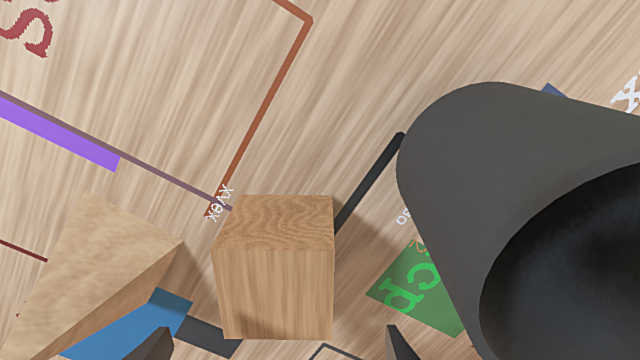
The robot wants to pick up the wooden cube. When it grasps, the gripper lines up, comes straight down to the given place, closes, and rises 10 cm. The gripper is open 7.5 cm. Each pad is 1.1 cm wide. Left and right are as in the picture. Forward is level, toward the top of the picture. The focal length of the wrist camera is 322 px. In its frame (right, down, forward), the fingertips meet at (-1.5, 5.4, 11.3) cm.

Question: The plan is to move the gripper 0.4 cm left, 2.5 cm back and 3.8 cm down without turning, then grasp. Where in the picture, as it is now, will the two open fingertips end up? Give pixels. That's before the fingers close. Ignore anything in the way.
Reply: (206, 306) and (359, 304)

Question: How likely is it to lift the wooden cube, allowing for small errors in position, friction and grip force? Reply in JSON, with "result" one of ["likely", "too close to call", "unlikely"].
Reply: {"result": "likely"}

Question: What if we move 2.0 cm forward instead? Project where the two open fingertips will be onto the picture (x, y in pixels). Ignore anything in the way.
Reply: (160, 292) and (390, 290)

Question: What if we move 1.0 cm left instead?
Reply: (142, 335) and (355, 334)
